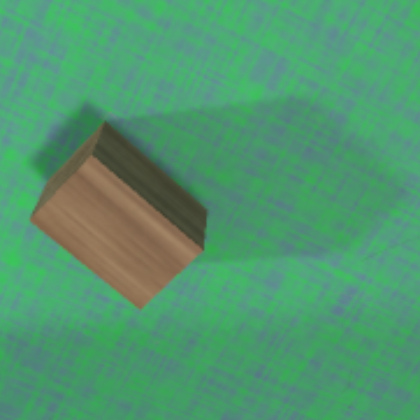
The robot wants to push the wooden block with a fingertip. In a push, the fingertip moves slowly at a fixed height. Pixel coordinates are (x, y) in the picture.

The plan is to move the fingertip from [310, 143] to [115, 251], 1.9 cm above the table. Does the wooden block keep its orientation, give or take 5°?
No

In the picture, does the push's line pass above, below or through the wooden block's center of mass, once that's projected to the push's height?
Below it
